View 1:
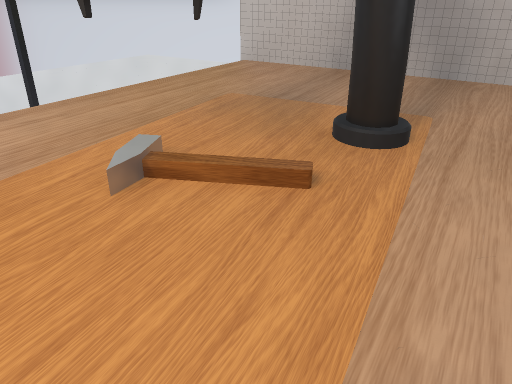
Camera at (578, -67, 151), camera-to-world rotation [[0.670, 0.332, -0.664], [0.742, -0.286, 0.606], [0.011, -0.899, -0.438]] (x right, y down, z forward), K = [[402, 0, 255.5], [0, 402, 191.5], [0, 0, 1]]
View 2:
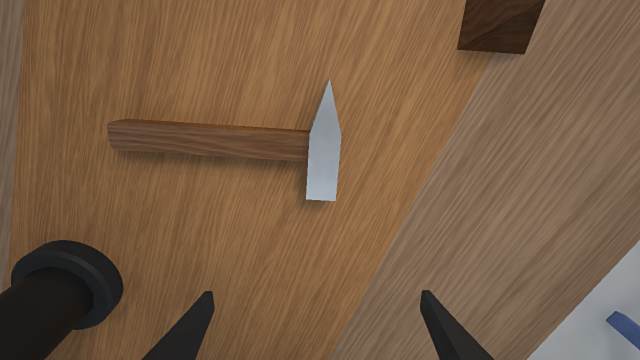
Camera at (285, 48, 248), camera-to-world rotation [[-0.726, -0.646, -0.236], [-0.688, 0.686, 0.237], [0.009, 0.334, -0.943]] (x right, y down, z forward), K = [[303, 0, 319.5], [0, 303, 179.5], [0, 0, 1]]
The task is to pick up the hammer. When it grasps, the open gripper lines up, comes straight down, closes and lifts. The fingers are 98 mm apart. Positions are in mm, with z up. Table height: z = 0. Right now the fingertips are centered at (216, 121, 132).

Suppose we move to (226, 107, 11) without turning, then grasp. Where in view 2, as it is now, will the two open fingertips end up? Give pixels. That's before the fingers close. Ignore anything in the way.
(260, 179) and (378, 179)

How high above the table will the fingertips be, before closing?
11 mm

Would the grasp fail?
No.

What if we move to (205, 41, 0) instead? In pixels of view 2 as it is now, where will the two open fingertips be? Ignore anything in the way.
(334, 136) and (452, 136)

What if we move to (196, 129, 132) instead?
(236, 331) and (434, 330)

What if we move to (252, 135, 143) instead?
(115, 290) and (350, 289)

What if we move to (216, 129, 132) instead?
(204, 308) and (409, 307)
